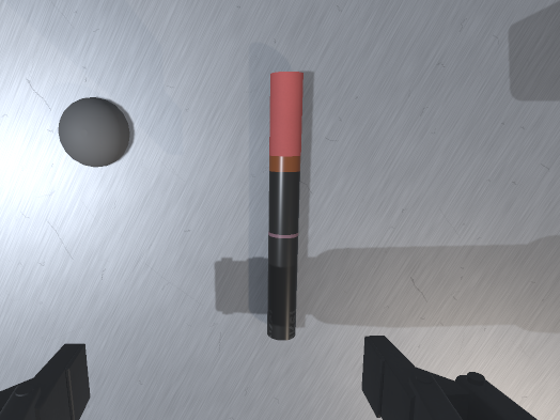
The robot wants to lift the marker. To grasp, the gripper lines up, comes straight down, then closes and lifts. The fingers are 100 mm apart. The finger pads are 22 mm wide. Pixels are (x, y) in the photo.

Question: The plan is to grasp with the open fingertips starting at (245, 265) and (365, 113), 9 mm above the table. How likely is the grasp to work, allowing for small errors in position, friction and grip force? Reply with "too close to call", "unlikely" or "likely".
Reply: too close to call
